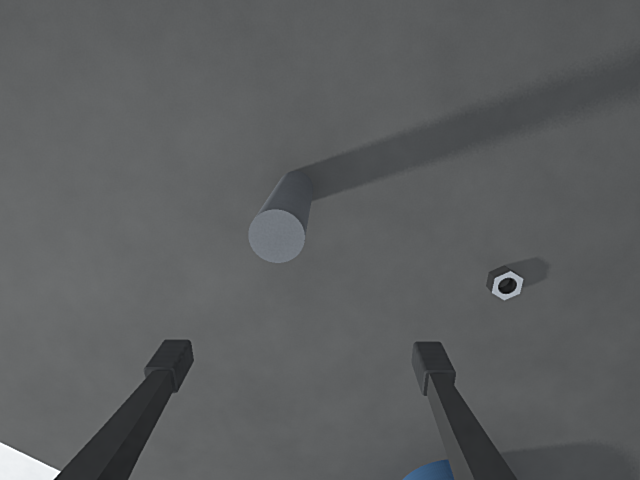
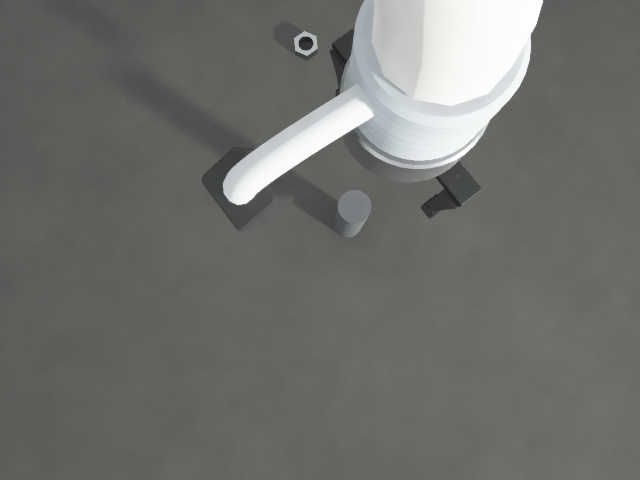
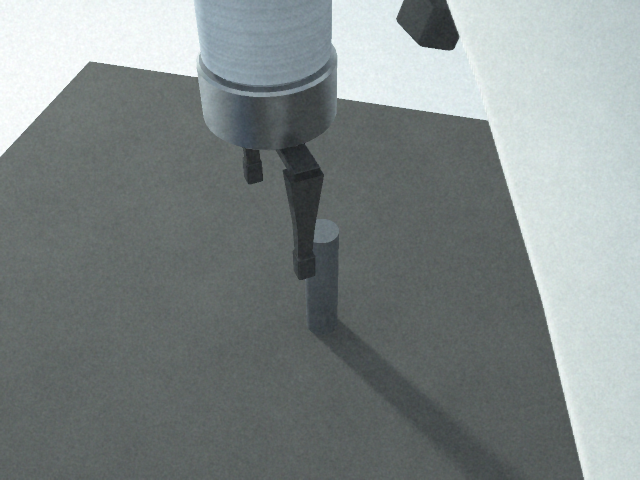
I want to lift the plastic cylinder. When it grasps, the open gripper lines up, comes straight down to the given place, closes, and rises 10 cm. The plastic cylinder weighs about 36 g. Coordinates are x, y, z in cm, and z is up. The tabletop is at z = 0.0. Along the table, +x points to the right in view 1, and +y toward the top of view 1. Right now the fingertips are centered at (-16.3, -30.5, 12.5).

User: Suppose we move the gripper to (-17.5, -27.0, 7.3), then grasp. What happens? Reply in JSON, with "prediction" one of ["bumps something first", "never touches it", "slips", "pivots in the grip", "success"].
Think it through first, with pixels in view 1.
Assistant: Open fingertips: (199, 218) and (369, 218)
Their height above the table: 7.3 cm
Way in: clear.
The fingers overlap it by 2.2 cm from their tips.
Width at the pads: 2.2 cm
Once gripped, the pads press on it head-on.
Weight: about 36 g
Center of mass: (288, 207), 0.1 cm horizontally from the middle of where it's gripped
The pads can hold that.
Answer: {"prediction": "success"}
